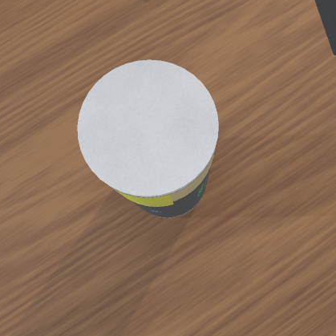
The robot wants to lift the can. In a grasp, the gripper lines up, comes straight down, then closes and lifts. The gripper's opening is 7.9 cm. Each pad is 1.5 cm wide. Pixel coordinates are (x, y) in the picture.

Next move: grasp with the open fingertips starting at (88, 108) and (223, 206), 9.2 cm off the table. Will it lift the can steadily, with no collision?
Yes.
